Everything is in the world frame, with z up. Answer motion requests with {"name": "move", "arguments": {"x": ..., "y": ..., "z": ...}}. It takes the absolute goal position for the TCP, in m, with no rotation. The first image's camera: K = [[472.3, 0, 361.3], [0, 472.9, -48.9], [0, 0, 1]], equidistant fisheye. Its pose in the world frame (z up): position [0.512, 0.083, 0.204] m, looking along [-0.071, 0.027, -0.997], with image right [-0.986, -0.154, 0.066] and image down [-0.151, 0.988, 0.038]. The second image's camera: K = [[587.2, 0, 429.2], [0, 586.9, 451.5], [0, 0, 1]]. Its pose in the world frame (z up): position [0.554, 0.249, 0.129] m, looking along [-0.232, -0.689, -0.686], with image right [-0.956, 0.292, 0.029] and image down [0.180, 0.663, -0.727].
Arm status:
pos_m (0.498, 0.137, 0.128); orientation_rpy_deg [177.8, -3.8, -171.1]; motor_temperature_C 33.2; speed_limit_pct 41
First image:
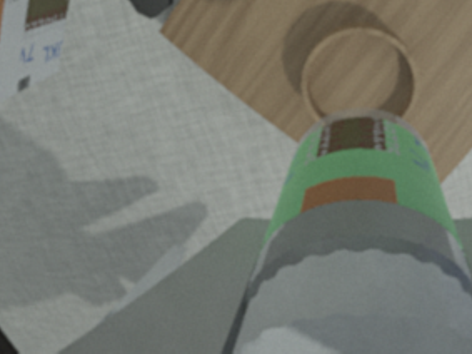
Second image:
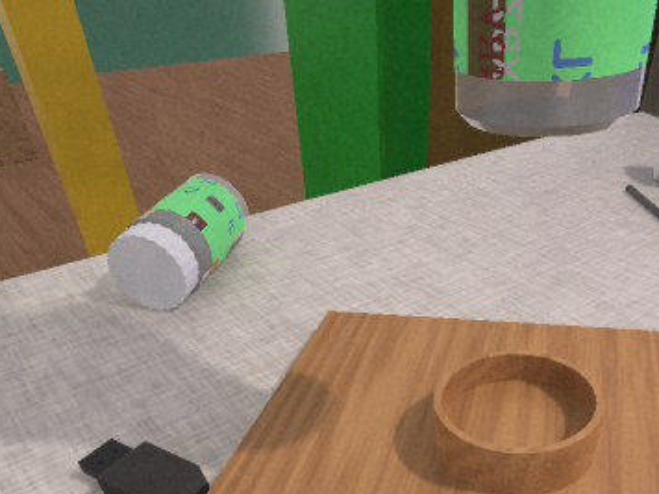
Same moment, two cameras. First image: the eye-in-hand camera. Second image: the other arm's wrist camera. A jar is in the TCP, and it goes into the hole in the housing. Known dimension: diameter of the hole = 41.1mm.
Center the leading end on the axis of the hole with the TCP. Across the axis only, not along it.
{"name": "move", "arguments": {"x": 0.499, "y": 0.135, "z": 0.128}}
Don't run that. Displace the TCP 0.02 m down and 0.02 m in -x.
{"name": "move", "arguments": {"x": 0.478, "y": 0.137, "z": 0.108}}
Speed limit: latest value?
41%
